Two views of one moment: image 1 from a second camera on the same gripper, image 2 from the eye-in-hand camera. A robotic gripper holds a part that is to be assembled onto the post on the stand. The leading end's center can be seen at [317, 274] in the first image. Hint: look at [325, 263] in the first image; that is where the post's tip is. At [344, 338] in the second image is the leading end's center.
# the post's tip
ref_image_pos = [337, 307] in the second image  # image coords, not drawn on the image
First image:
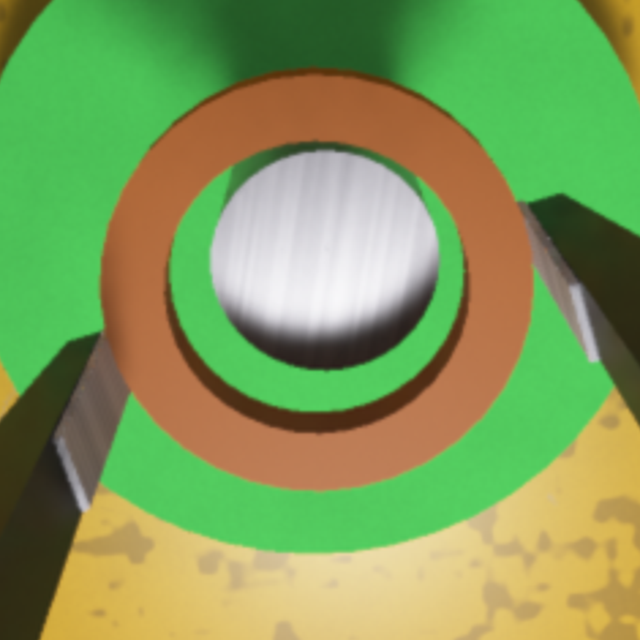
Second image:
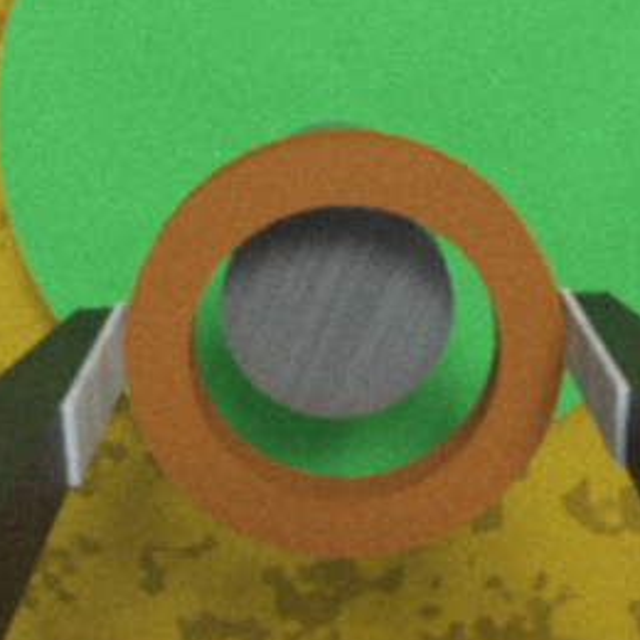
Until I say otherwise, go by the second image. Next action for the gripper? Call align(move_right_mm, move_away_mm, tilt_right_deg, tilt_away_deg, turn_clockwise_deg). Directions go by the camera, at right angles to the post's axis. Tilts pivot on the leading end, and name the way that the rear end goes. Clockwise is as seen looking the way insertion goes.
align(-0.7, -1.2, 0, 0, 0)
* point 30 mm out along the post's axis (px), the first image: [329, 357]
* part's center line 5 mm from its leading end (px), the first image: [317, 288]
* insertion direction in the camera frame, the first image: [-0.02, -0.25, 0.97]
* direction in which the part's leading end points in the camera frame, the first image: [-0.02, -0.24, 0.97]
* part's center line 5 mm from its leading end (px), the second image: [344, 354]
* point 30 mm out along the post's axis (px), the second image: [339, 407]
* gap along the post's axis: 7 mm
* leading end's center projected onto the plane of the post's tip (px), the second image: [343, 317]
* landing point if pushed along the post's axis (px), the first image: [316, 255]
